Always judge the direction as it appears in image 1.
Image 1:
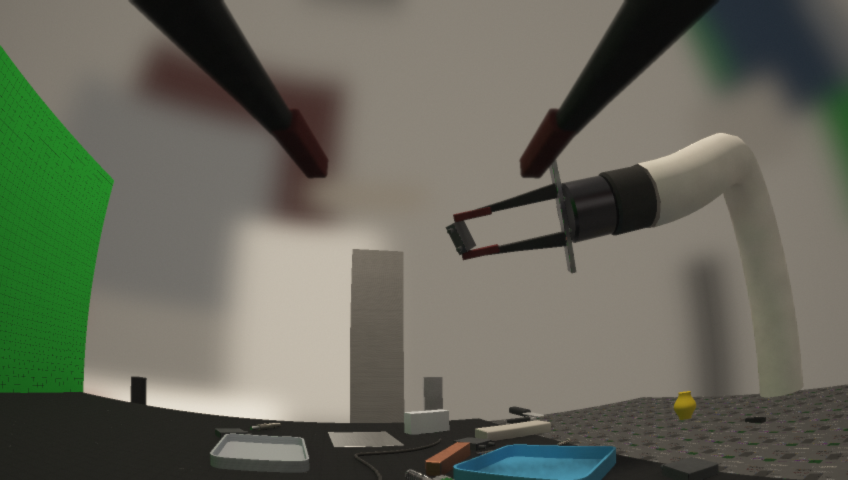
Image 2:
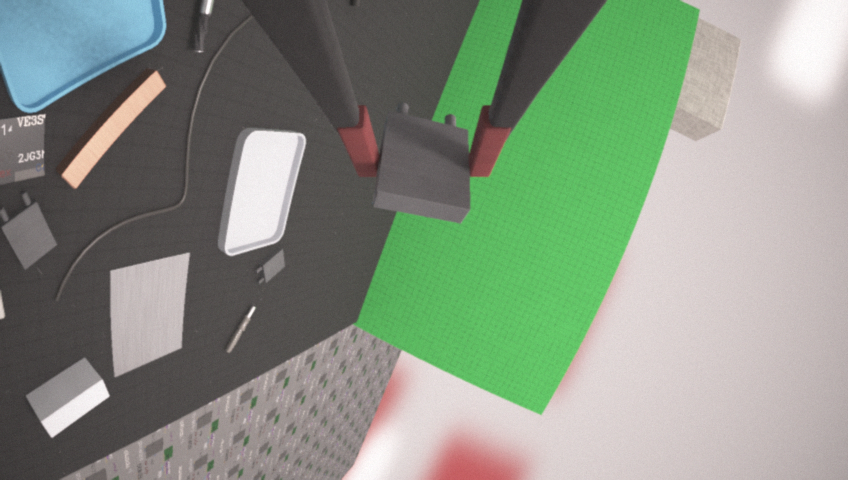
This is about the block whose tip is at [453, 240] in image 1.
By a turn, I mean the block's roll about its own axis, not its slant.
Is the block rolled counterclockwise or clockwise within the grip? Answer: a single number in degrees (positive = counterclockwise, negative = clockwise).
15.9
